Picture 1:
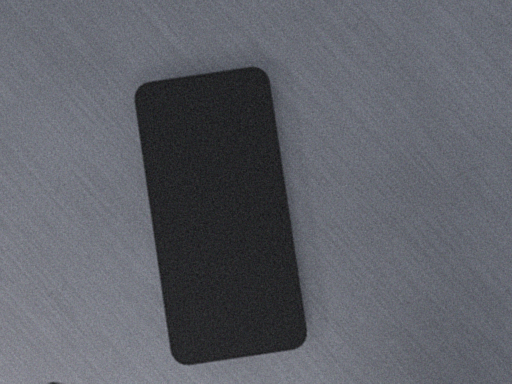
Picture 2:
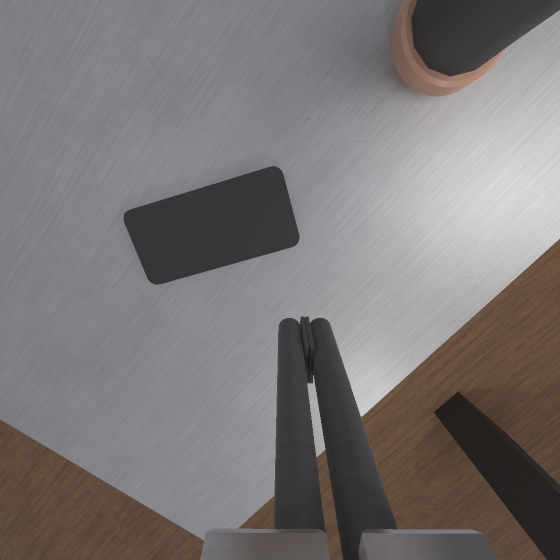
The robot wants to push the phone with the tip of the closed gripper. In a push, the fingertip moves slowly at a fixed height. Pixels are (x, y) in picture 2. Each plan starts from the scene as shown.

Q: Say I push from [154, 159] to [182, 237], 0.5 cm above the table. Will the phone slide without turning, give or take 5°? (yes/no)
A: no

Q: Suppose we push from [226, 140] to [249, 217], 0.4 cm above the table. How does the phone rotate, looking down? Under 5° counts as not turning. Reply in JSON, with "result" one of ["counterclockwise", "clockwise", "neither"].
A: {"result": "clockwise"}

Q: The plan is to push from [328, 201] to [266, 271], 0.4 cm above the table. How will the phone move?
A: It slides, and turns clockwise by about 30° (seen from above).

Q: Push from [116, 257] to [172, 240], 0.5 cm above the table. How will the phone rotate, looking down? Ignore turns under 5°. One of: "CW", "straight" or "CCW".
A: straight

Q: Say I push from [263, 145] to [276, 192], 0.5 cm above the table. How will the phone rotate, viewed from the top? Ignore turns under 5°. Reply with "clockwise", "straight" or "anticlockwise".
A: clockwise

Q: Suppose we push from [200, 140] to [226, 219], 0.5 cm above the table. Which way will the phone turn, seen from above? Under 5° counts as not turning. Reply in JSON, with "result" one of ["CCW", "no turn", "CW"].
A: {"result": "CW"}

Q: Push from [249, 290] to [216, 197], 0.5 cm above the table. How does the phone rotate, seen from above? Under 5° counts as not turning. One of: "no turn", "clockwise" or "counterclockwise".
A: counterclockwise

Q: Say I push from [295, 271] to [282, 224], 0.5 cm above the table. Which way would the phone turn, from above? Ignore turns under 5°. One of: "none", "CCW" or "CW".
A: CCW

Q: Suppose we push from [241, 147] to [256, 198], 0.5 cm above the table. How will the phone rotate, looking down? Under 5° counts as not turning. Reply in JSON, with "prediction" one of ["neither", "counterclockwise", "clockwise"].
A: {"prediction": "clockwise"}

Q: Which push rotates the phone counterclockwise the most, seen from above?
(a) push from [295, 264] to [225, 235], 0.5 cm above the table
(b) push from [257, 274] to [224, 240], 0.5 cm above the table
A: (a)
